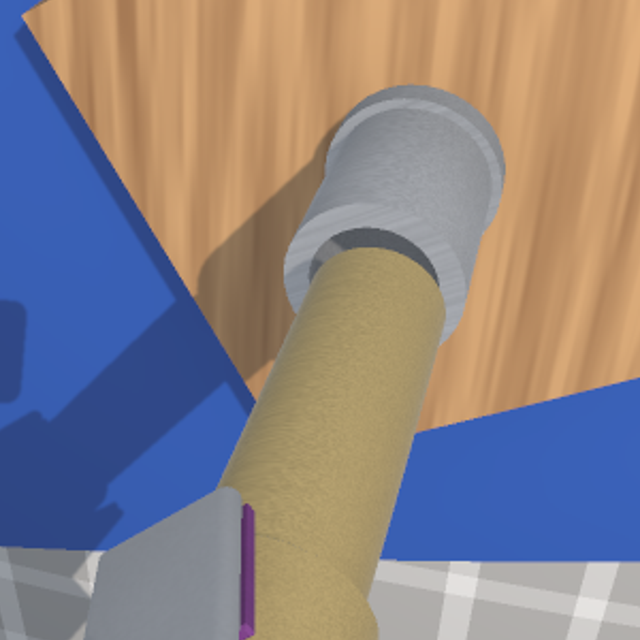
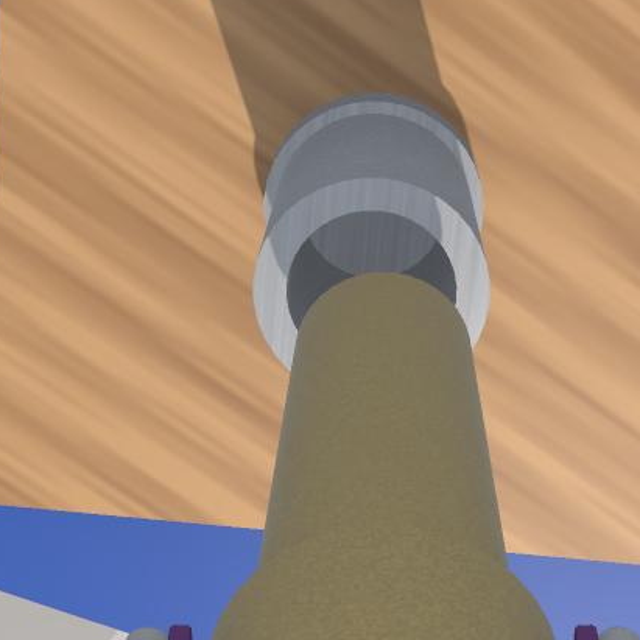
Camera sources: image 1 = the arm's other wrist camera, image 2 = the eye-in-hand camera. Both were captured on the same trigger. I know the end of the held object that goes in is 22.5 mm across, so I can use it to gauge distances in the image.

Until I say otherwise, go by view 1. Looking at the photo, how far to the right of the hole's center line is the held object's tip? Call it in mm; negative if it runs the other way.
1.7
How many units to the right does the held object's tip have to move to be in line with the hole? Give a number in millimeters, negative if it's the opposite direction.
-1.7
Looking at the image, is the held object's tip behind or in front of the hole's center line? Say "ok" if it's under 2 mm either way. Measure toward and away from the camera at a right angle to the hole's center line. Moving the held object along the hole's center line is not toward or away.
In front
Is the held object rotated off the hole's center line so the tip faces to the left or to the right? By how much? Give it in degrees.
0°
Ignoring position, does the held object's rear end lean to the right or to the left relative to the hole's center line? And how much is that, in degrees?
0°
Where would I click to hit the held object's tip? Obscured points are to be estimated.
(376, 308)
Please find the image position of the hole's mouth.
(373, 286)
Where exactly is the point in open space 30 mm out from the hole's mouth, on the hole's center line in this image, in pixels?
(334, 390)
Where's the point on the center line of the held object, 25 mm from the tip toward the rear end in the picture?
(342, 401)
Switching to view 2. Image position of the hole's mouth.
(371, 292)
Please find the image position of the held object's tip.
(383, 356)
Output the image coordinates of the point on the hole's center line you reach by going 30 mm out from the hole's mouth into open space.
(369, 382)
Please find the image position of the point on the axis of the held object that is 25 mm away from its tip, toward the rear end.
(383, 444)
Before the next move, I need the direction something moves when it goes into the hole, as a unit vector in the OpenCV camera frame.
[0.00, -0.25, 0.97]
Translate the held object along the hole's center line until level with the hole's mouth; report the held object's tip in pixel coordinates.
(383, 322)
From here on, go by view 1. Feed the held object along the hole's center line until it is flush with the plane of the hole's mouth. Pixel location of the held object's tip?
(390, 270)
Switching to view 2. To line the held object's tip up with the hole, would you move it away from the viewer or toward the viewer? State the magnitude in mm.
4.3 mm toward
